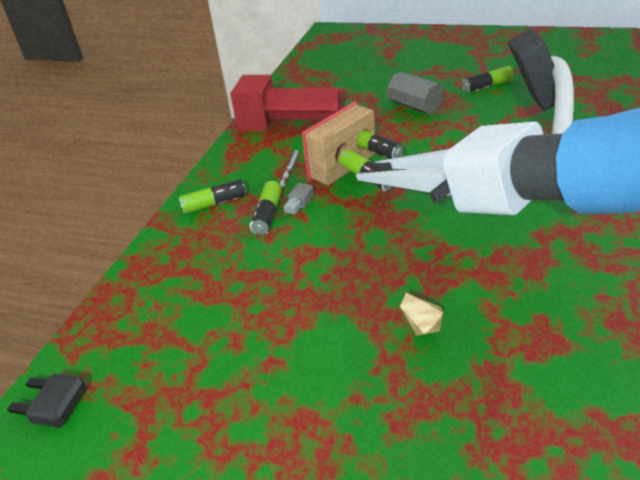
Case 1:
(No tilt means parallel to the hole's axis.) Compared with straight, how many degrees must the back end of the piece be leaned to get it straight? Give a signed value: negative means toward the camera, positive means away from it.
+6°

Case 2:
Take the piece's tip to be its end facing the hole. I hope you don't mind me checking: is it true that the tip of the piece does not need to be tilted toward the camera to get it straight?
No

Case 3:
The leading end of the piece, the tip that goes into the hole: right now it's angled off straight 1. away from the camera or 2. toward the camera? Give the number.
1

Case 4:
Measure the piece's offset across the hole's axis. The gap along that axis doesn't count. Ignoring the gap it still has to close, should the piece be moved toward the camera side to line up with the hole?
Yes

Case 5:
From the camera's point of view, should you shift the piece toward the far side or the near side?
The near side

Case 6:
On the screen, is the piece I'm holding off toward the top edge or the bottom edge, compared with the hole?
bottom

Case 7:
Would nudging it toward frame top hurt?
No

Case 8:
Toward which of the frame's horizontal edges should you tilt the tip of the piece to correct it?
Toward the bottom edge
